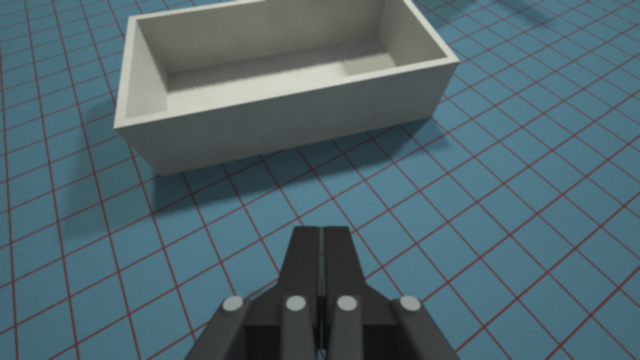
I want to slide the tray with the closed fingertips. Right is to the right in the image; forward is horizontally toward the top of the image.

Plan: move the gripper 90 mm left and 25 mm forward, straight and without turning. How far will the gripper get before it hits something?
All the way

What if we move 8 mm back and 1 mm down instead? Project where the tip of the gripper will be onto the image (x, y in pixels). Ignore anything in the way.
(321, 268)
